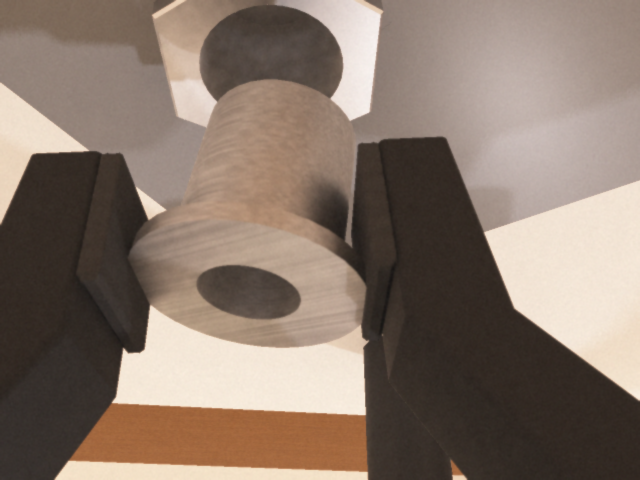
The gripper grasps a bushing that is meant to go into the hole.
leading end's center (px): [282, 139]
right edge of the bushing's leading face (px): [355, 147]
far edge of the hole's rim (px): [273, 122]
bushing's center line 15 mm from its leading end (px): [260, 238]
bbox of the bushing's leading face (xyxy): [209, 79, 355, 187]
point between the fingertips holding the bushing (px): [248, 195]
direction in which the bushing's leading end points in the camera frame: [0.12, -0.81, 0.58]
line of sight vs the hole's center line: 38°
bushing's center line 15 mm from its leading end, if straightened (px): [285, 239]
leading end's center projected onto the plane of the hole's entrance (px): [280, 69]

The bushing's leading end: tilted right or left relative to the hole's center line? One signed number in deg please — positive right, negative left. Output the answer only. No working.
10

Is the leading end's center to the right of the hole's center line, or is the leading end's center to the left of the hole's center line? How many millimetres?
1.1 mm right

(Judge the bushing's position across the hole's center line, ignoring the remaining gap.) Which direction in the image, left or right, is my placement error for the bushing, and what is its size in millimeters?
Right, 1.1 mm

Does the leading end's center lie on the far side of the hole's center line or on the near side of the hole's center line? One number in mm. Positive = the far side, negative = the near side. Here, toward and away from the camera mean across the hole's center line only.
0.0
